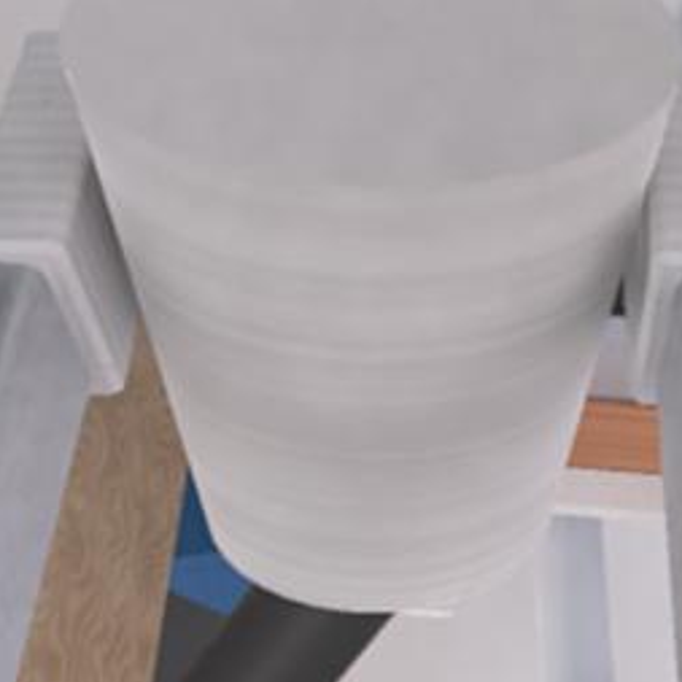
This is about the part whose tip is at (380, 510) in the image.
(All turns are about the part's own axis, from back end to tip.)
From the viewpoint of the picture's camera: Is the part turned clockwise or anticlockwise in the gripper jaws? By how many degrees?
anticlockwise, 2°

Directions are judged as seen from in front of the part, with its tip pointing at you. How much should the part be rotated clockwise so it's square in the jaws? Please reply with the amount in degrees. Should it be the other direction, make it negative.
-2

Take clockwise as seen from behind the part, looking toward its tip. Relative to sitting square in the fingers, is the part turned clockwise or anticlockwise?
anticlockwise
